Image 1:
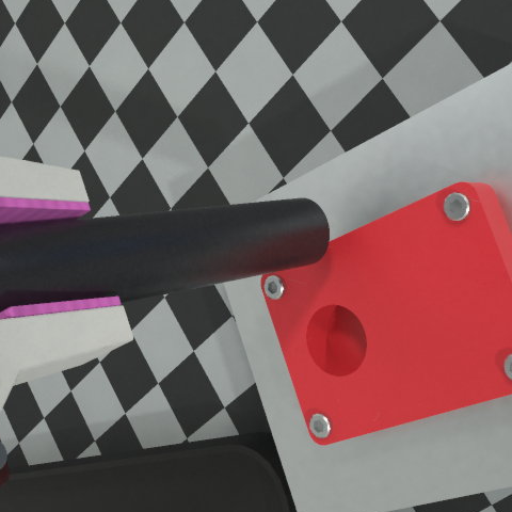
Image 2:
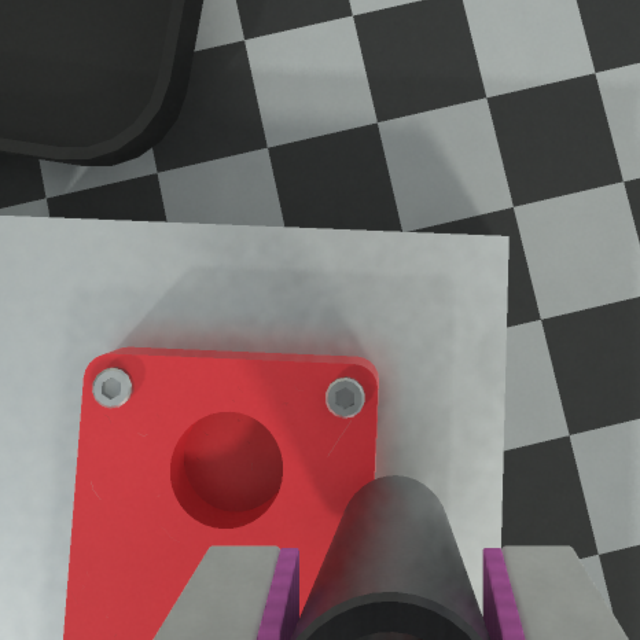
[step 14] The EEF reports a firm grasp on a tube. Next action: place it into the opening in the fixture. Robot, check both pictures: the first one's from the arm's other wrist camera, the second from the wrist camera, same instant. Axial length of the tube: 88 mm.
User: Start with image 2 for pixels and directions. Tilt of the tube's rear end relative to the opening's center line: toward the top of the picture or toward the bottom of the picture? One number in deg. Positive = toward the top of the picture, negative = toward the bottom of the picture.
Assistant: 8
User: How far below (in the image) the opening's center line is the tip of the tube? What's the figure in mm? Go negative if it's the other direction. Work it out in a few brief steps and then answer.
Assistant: Tip at (394, 533), opening at (226, 469)
Gap along the axis ≈ 7.7 mm
Pushed straight in, it lands at (394, 519)
Its miss has a component of 49.6 px toward the bottom of the picture
Scale that way ≈ 6.14 px/mm
Offset = 49.6 / 6.14 = 8.1 mm
So: 8.1
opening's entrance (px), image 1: (335, 340)
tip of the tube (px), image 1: (303, 231)
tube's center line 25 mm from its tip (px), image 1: (231, 242)
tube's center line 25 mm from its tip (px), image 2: (394, 561)
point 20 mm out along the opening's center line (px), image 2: (202, 500)
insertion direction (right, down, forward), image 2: [0.00, 0.12, 0.99]
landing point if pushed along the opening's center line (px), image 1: (320, 230)
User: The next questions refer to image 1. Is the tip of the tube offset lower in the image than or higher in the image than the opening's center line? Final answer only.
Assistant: higher
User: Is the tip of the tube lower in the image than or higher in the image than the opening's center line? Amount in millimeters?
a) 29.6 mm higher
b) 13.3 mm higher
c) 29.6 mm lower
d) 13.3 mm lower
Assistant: a
